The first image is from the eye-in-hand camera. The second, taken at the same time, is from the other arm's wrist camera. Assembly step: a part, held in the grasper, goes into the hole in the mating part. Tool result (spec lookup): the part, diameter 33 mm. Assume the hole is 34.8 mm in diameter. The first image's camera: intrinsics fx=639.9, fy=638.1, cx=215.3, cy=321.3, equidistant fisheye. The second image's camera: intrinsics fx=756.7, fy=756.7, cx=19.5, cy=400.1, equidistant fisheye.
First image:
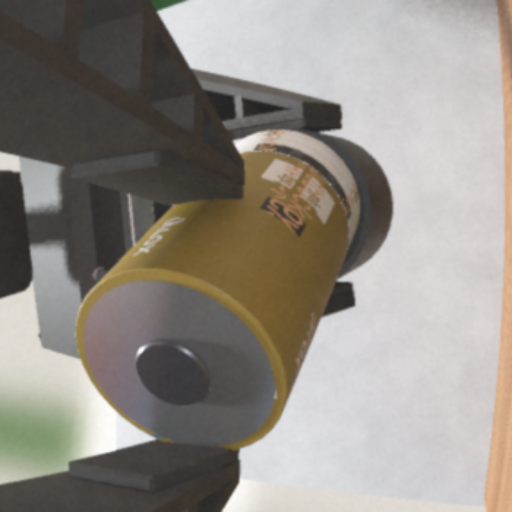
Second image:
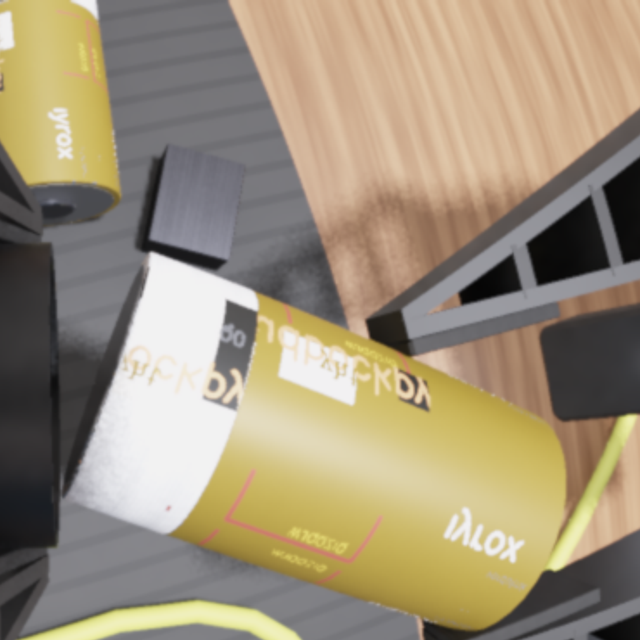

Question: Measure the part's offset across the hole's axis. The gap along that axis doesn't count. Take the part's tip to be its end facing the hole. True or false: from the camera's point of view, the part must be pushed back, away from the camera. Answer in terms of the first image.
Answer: True
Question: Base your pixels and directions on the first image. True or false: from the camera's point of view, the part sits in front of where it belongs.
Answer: True
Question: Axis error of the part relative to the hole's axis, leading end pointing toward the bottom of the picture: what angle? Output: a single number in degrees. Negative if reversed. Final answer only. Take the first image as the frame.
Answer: -21.0
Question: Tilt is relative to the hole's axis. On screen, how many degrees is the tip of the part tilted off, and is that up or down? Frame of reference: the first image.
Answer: 21.0°, up
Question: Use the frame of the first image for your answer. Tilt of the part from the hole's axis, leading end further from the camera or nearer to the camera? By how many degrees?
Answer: Further, 1.0 deg
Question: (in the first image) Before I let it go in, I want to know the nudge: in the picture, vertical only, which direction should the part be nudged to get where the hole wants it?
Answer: Down
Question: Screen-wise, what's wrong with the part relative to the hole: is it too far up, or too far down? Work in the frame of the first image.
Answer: It's too far up on the screen.
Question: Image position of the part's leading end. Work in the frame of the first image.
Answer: (285, 201)
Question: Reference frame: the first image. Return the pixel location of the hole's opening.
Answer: (289, 211)
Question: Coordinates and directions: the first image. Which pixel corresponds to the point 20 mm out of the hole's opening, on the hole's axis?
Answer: (256, 216)
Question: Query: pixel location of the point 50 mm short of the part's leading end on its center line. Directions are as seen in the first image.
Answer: (202, 328)
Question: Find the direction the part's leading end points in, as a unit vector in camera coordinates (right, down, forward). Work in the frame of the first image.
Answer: [0.35, -0.55, 0.76]
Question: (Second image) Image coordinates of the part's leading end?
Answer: (103, 374)
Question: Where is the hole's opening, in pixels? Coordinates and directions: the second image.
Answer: (55, 395)
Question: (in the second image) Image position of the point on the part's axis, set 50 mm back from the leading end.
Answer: (434, 498)
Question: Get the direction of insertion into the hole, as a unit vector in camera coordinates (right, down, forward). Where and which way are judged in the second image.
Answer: [-1.00, 0.02, 0.08]
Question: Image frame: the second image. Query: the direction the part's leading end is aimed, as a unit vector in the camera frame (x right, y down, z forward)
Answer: [-0.94, -0.34, 0.03]
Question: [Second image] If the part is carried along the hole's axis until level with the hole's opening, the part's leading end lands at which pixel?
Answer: (55, 375)
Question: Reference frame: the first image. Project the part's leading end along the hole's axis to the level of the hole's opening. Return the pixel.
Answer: (294, 199)
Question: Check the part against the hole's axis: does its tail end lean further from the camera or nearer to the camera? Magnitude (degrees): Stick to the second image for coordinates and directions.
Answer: Further, 2.3 deg
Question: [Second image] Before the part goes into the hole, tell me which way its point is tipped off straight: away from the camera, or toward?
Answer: Toward
